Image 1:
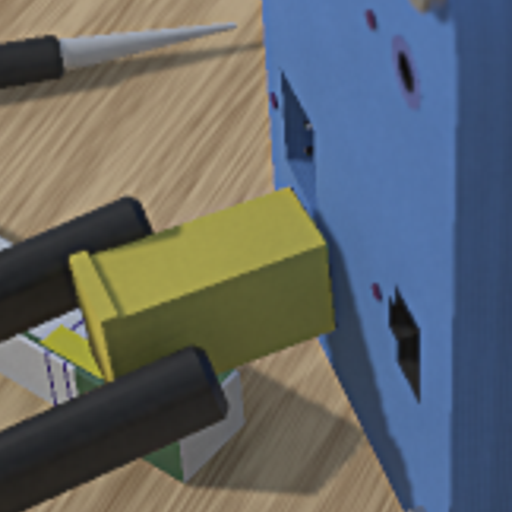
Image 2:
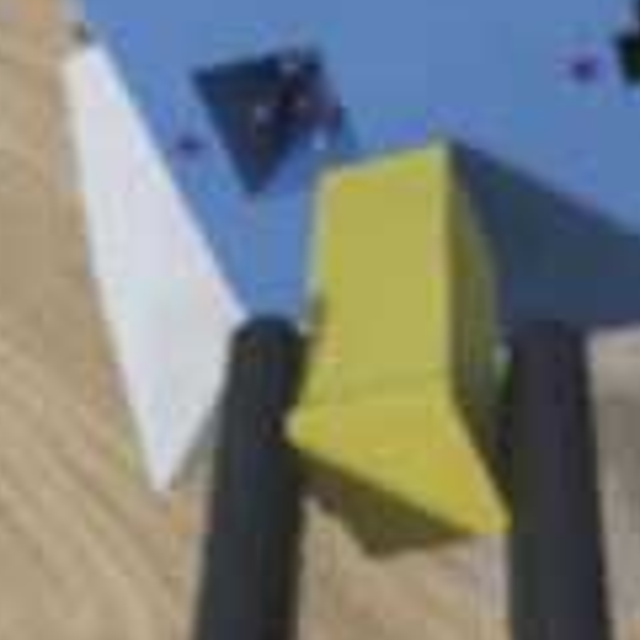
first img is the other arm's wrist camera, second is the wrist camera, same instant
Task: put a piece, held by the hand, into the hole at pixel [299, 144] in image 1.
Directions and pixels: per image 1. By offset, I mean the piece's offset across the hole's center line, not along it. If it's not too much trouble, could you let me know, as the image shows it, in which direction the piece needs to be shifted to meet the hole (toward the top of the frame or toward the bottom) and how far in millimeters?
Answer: Toward the top of the frame, 13.3 mm

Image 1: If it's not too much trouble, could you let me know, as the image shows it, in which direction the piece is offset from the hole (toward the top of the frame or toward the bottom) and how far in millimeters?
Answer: Toward the bottom of the frame, 13.3 mm

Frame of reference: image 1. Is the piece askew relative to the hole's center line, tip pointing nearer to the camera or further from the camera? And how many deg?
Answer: Further, 0.9 deg

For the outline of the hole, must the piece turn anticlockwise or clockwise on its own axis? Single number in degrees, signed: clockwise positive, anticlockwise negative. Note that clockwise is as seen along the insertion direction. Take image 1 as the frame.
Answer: 2.0

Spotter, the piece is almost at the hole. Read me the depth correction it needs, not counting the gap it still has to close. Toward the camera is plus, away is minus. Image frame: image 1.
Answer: +2.0 mm

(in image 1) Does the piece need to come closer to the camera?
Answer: Yes.

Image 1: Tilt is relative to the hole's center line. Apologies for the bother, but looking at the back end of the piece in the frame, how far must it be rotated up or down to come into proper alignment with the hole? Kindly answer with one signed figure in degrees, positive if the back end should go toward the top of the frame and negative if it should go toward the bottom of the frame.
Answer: +3.7°

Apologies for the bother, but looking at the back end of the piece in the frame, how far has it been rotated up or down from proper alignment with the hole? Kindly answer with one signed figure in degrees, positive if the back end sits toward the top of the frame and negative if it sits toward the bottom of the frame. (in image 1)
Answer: -3.7°

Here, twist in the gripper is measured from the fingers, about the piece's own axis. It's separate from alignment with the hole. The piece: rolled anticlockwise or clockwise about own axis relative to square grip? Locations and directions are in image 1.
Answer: Anticlockwise
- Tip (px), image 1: (314, 257)
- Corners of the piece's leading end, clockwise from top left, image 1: (291, 185), (328, 242), (337, 329), (301, 271)
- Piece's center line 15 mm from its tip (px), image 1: (195, 301)
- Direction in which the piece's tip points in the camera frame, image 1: [0.90, -0.31, 0.31]
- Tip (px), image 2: (409, 216)
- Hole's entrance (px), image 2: (282, 127)
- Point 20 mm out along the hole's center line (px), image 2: (240, 301)
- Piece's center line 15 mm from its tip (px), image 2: (407, 351)
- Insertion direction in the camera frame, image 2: [0.07, -0.59, 0.81]
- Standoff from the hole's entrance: 1.4 mm
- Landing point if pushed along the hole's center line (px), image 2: (410, 205)
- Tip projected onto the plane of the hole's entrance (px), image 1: (325, 254)

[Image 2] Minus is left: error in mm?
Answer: 11.9 mm
